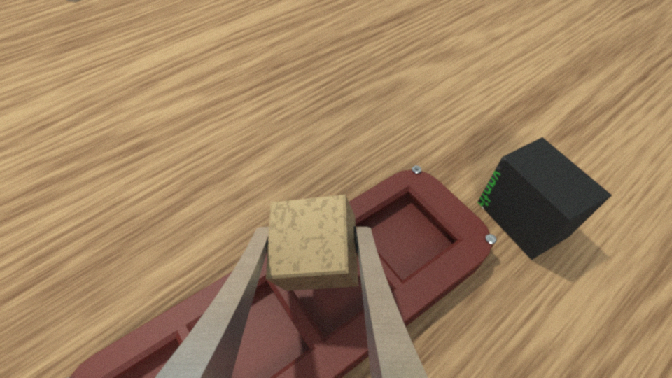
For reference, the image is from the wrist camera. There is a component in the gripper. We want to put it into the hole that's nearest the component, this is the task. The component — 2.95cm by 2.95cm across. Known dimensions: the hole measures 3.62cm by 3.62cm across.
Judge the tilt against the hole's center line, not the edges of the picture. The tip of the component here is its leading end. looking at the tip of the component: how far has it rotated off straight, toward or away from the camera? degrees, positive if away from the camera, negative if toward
+9.5°
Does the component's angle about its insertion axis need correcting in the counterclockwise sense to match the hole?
Yes.
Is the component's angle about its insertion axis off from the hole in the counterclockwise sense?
No.
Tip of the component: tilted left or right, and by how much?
Right by 12.5°
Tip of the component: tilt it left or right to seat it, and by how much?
Left by 12.5°
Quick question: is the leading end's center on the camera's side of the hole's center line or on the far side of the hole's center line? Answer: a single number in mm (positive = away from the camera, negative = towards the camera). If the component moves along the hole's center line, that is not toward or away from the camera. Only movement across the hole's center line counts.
+2.4
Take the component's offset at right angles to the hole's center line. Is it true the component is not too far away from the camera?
No
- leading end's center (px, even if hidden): [321, 252]
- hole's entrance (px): [334, 278]
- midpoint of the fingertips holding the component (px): [314, 230]
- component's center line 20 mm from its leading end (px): [308, 237]
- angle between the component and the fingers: 45.9 degrees
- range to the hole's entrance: 18.0 cm
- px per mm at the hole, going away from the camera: 2.1
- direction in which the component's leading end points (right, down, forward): [0.21, 0.43, 0.88]
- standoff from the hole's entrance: 22.0 mm
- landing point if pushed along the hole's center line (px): [322, 274]
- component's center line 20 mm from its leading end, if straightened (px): [320, 228]
